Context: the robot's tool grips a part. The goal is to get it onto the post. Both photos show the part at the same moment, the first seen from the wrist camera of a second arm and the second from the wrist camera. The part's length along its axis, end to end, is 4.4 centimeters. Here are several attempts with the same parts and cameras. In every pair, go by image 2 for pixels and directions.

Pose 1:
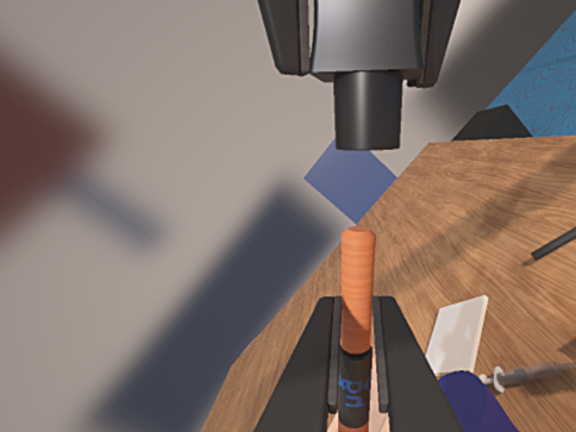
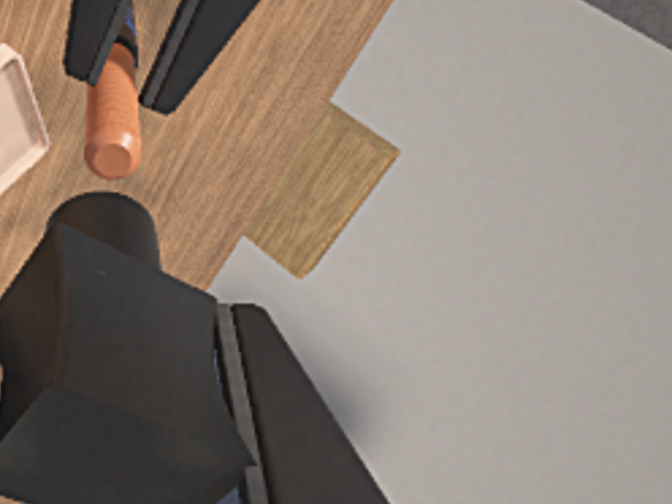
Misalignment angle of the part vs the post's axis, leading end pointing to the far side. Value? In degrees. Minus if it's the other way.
0
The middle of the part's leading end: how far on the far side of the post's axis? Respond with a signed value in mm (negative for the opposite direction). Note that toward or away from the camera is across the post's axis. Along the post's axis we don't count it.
1
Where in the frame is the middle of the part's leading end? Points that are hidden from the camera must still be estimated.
[100, 237]

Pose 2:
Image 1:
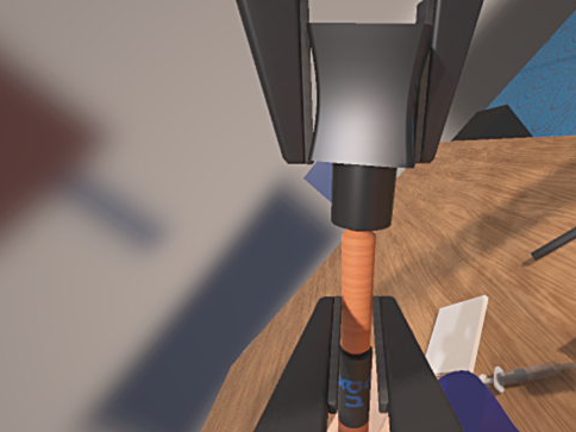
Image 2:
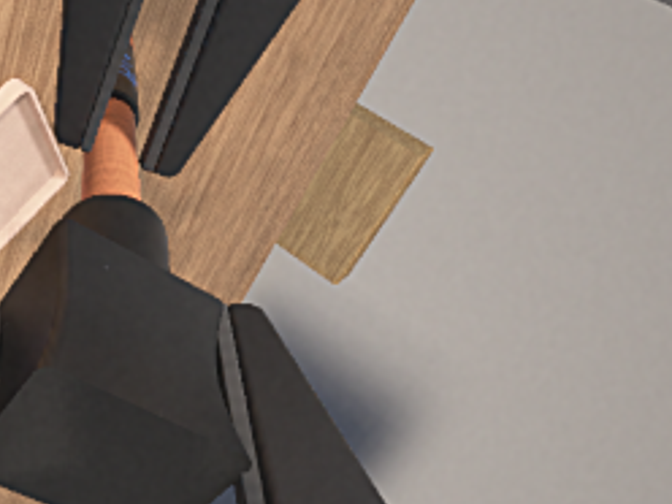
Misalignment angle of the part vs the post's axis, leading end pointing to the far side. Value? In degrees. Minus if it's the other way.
2
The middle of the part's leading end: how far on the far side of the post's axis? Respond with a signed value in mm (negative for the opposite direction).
-1
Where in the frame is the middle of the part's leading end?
[111, 241]
